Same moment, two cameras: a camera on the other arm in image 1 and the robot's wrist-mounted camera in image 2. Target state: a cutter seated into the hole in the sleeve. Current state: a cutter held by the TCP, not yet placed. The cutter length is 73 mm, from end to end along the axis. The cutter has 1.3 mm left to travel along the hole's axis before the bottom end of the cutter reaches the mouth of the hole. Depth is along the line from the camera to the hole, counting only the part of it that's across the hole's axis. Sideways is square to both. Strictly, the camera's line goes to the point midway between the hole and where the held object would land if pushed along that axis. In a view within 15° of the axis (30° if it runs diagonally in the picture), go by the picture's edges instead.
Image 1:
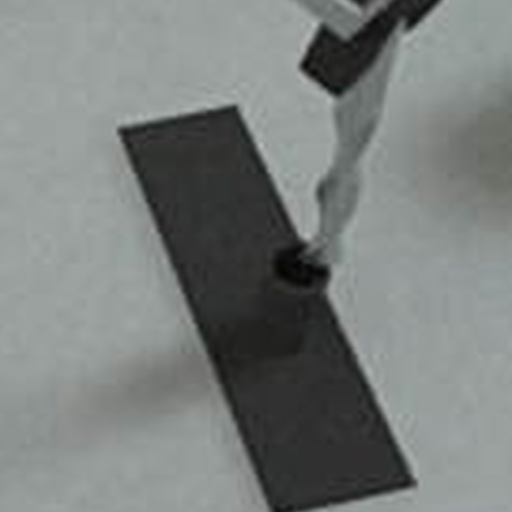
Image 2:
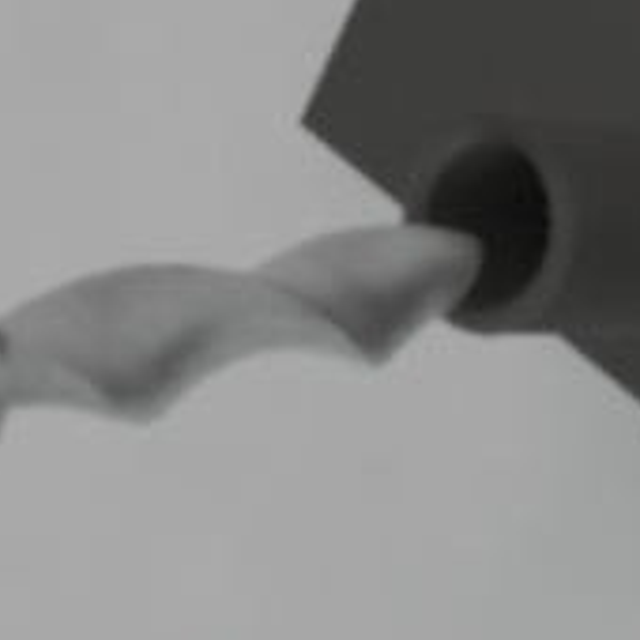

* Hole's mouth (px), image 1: x=298, y=265
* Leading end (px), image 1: x=321, y=258
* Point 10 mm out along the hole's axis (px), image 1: x=308, y=238
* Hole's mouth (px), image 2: x=481, y=222
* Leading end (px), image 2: x=432, y=284
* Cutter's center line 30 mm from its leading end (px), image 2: x=92, y=355
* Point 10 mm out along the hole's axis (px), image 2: x=364, y=218
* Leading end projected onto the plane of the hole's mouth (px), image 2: x=448, y=284
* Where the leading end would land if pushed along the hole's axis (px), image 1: x=319, y=262

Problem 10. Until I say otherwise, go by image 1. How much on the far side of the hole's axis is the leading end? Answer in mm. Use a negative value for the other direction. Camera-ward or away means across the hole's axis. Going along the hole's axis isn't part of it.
3

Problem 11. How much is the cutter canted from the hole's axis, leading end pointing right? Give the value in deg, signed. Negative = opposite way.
4

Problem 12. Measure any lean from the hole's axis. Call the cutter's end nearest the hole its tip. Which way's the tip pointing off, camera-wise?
Toward the camera.

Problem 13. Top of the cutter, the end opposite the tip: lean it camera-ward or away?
Camera-ward

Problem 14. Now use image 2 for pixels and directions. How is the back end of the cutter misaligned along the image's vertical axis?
Tilted down

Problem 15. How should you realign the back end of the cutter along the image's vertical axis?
Tilt it up

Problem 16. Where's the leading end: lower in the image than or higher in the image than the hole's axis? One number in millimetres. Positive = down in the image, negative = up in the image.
4

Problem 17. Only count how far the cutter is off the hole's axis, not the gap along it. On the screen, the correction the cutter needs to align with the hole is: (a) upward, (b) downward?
(a) upward

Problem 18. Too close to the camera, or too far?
Too far.

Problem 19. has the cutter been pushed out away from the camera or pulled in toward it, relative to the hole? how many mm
pushed out away from the camera, 2 mm
